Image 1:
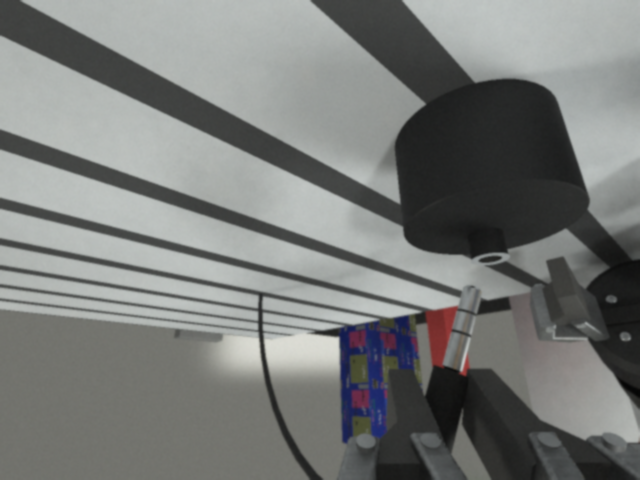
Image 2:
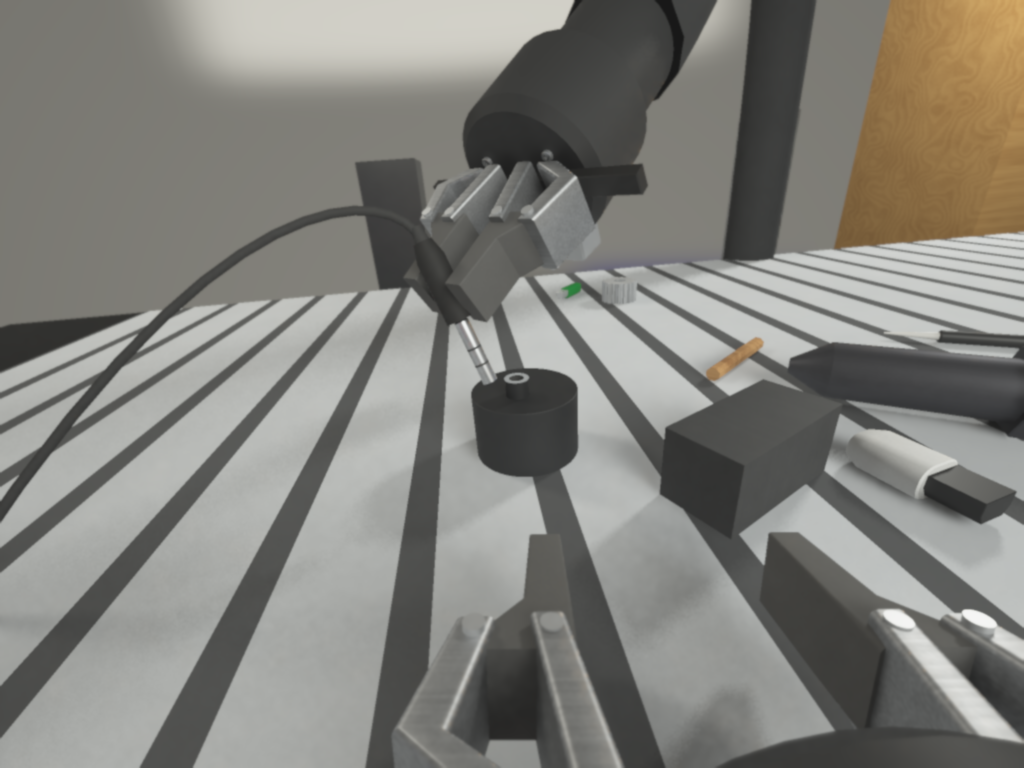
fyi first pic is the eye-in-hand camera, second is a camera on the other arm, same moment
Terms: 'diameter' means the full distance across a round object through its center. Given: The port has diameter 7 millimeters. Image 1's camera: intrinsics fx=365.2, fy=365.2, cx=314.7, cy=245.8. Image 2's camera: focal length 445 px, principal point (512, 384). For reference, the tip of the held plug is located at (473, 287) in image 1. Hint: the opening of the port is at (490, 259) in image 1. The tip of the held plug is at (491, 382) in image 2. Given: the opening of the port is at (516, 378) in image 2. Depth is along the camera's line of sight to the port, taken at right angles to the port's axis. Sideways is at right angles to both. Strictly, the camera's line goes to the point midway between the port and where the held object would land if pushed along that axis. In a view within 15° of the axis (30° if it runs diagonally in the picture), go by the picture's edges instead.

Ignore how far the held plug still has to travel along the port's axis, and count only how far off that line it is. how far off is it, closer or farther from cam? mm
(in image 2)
closer, 13 mm
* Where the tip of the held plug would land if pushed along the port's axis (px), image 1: (471, 275)
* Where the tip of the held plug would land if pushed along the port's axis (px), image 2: (492, 392)
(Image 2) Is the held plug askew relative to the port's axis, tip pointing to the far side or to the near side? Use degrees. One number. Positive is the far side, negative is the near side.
-9
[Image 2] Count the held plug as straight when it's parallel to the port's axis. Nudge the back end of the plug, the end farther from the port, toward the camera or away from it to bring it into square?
Toward the camera
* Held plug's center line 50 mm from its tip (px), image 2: (438, 273)
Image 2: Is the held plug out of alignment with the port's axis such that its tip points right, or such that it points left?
Right
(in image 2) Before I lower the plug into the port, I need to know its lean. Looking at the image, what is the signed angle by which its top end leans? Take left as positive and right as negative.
20°
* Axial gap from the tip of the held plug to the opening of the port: 4 mm
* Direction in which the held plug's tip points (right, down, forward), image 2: [0.41, 0.87, 0.27]
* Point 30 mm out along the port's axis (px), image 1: (509, 358)
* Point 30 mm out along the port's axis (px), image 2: (512, 314)
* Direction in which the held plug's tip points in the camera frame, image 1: [0.34, -0.91, 0.22]
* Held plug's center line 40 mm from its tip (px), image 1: (443, 401)
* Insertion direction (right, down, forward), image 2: [0.07, 0.91, 0.42]
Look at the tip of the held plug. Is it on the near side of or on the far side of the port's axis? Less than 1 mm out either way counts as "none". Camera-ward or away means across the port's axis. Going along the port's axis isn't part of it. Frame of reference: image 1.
Far side
